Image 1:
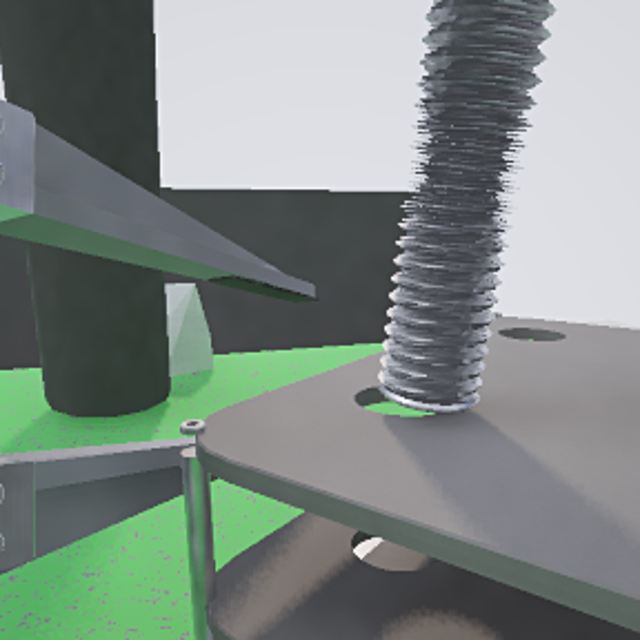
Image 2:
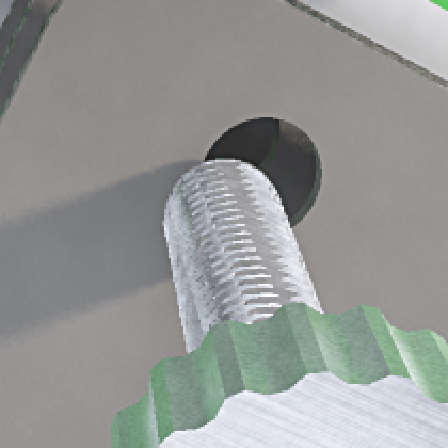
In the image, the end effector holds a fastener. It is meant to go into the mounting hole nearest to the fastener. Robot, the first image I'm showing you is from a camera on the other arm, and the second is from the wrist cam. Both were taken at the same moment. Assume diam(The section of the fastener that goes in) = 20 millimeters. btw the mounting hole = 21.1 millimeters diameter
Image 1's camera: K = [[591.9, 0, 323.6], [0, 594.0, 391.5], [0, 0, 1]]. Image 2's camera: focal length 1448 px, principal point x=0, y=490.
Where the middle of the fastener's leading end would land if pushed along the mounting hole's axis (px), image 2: x=217, y=206
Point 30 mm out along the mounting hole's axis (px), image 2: x=298, y=228
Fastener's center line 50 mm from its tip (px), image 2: x=257, y=340

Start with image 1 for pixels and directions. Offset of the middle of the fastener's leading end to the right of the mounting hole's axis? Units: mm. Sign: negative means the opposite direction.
5

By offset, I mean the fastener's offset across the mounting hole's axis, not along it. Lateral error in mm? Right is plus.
5 mm
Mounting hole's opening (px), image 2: x=260, y=179
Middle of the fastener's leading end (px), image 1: x=426, y=394
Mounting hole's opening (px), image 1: x=403, y=399

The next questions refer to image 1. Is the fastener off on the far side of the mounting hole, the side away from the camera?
No

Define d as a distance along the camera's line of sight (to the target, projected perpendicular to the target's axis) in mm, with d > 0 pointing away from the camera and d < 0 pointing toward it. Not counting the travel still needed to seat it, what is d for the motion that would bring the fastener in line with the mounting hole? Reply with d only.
7
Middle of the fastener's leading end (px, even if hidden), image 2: x=220, y=212

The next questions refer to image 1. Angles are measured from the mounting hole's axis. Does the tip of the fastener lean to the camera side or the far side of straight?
It leans to the far side, by 4°.
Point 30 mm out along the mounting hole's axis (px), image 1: x=410, y=252
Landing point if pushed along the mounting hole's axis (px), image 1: x=426, y=411

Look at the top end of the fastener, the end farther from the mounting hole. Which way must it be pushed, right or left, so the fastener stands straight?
Left

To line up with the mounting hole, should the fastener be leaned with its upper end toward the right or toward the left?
Its upper end should be leaned toward the left.

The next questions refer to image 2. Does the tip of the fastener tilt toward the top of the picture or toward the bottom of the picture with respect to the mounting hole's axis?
Up
